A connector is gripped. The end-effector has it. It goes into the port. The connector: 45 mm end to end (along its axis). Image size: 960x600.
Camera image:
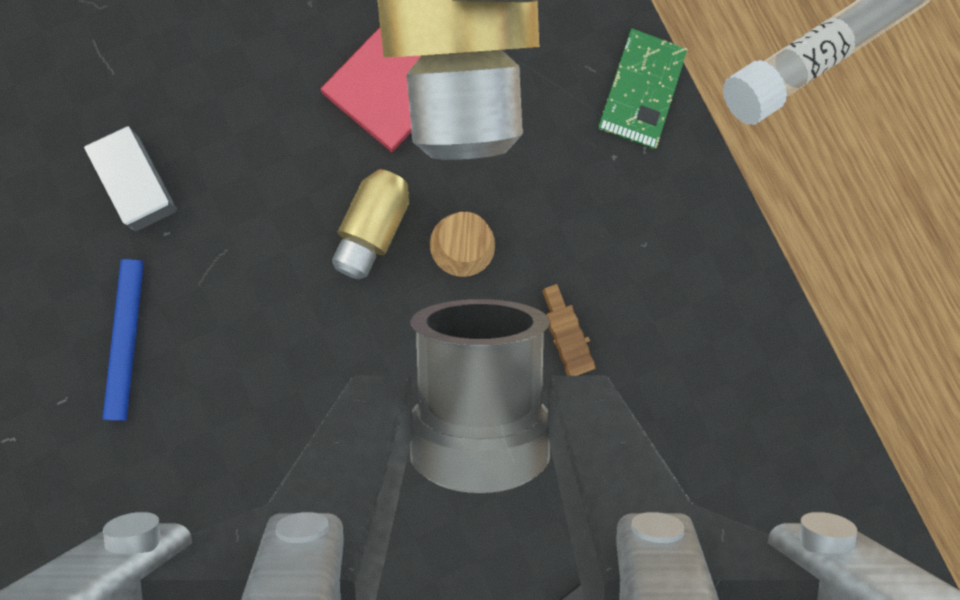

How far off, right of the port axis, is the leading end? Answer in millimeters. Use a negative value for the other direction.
-2
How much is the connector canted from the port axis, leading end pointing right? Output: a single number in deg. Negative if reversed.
4
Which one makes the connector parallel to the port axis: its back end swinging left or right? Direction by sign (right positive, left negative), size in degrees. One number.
4
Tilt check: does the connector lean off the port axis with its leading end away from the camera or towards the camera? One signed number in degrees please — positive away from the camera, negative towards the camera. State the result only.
0
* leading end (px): (468, 153)
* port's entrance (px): (479, 320)
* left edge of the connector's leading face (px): (430, 156)
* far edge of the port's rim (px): (479, 304)
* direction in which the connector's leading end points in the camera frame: [0.07, 0.95, 0.31]
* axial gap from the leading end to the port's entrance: 25 mm
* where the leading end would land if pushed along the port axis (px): (469, 319)
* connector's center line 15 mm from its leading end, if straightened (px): (468, 44)
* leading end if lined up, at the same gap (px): (479, 154)
